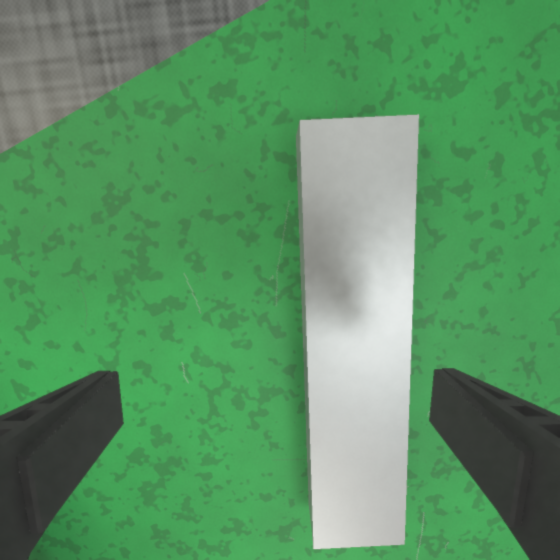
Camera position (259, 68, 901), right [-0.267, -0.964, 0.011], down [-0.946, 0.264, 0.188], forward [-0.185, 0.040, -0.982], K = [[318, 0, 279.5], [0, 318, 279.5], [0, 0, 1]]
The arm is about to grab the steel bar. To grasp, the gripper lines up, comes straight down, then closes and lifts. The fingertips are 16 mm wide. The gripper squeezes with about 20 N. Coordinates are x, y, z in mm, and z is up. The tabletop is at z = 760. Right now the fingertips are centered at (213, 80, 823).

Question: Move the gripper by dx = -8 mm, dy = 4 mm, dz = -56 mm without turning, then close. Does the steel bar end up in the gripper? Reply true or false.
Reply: false
